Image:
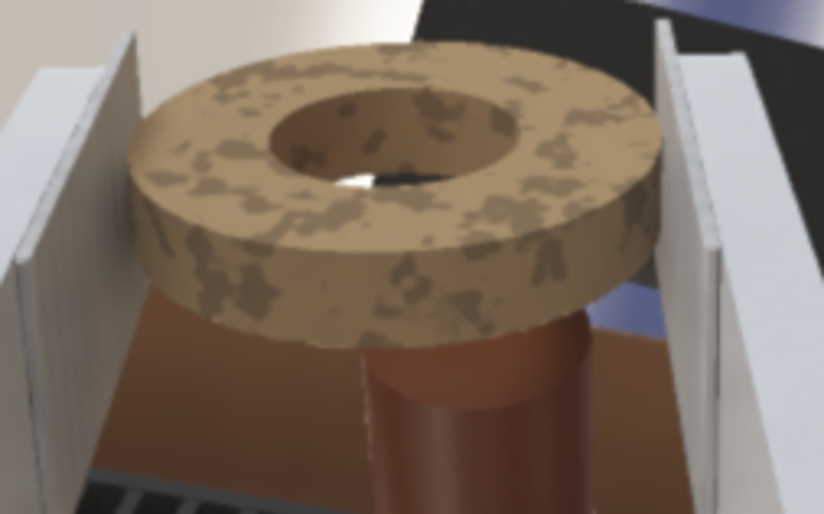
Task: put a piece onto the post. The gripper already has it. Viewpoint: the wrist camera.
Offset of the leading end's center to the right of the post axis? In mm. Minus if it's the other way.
-4.7
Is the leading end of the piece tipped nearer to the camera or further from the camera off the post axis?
Nearer
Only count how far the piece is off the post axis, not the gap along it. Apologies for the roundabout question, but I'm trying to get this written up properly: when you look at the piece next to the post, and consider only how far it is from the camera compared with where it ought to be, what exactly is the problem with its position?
It's too far from the camera
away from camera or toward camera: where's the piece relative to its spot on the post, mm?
away from camera, 0.9 mm
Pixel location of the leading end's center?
(398, 223)
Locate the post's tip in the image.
(475, 332)
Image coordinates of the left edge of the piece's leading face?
(136, 234)
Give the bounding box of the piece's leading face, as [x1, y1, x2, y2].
[135, 122, 661, 350]
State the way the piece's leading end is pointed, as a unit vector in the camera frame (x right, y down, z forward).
[0.03, 0.94, 0.33]
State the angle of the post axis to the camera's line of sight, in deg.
51.0
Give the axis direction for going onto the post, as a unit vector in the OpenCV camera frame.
[0.05, 0.86, 0.50]
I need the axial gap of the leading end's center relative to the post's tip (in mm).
8.8
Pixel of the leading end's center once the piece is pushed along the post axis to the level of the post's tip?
(406, 328)
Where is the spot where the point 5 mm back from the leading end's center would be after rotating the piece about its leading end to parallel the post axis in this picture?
(393, 160)
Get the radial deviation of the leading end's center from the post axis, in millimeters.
4.7
